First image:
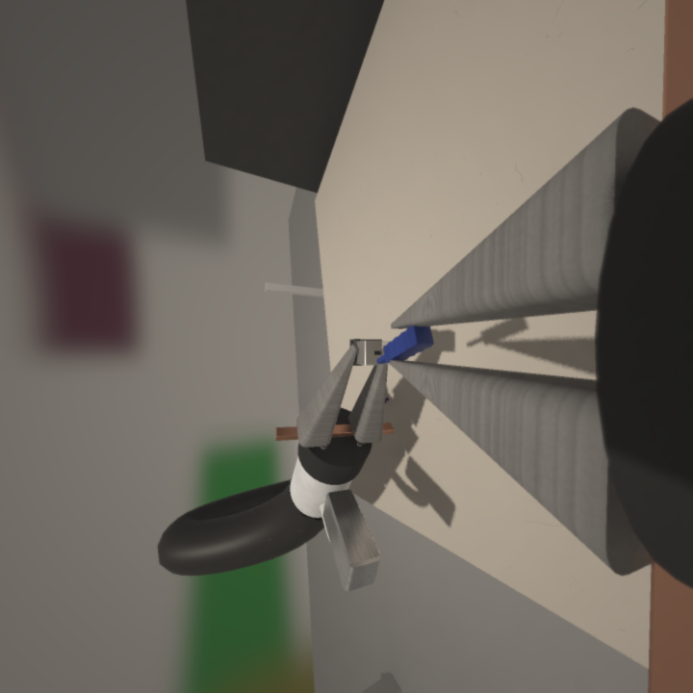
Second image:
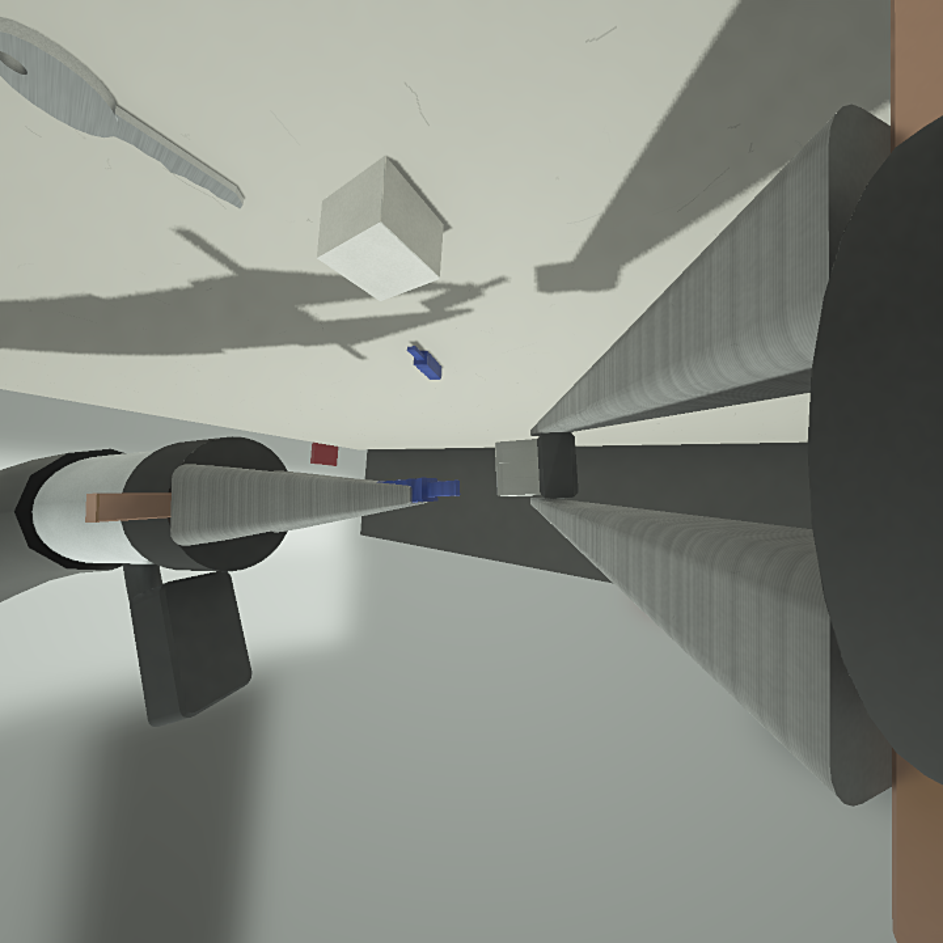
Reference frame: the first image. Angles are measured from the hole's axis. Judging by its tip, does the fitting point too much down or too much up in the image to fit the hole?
down

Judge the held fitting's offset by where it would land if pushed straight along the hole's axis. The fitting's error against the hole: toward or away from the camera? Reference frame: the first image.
Toward

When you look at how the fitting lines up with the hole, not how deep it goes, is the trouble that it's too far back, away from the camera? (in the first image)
No

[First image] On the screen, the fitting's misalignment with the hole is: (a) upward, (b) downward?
(b) downward
